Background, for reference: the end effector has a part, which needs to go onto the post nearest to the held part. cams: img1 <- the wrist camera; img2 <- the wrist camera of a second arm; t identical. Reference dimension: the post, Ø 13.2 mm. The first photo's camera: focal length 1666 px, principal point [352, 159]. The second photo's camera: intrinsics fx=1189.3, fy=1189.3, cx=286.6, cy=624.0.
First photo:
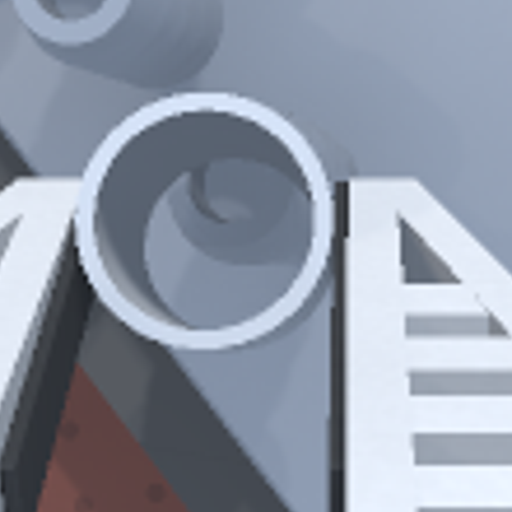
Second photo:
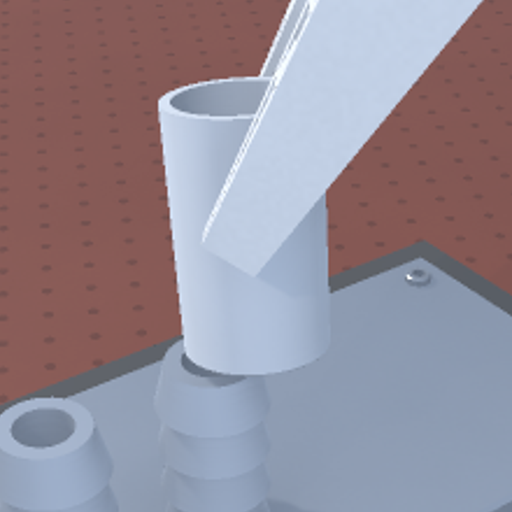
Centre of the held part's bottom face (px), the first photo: [233, 246]
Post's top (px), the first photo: [228, 181]
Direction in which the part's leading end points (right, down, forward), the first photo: [0.00, 0.12, 0.99]
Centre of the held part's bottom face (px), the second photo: [257, 345]
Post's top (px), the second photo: [211, 359]
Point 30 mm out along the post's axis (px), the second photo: [199, 80]
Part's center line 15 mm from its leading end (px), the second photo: [248, 206]
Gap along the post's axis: 1.5 mm
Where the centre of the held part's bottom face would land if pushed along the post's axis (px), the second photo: [257, 357]
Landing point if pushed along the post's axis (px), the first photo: [237, 246]
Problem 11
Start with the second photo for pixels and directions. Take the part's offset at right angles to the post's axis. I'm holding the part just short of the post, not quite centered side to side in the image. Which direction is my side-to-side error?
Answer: Rightward.
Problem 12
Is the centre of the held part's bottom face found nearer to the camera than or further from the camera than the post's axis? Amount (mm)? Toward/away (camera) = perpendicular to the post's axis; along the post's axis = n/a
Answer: 0.3 mm further
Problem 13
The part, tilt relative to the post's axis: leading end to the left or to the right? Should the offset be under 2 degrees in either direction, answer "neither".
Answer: Right
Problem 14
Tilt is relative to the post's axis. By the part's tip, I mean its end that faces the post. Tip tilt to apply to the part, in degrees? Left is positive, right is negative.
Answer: +3.1°
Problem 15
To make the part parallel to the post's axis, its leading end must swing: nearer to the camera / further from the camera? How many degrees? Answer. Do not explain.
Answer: 9.9 degrees further
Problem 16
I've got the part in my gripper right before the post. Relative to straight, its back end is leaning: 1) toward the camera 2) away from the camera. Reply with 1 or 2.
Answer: 2
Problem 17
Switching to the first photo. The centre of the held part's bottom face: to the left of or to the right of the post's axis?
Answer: Right
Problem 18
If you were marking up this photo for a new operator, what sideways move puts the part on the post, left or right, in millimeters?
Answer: Left, 0.8 mm
